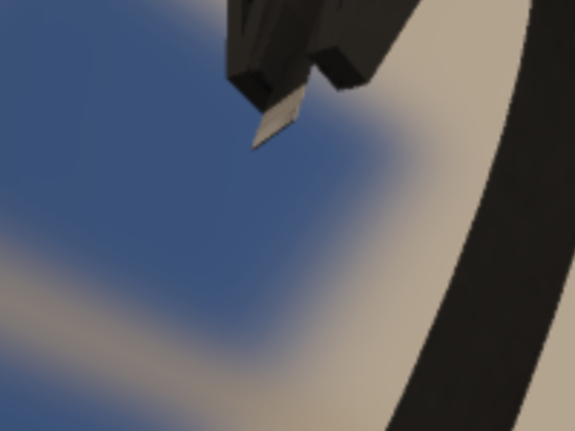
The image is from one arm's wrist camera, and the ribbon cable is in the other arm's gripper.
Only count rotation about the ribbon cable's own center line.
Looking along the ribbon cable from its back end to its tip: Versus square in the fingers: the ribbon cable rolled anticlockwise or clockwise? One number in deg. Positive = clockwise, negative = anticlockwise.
18
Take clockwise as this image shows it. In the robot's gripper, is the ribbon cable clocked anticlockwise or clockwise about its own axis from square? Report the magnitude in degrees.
anticlockwise, 18°
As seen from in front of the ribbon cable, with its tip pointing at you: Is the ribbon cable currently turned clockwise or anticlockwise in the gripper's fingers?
anticlockwise
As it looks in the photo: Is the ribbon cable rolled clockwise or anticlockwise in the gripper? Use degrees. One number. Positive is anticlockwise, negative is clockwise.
18
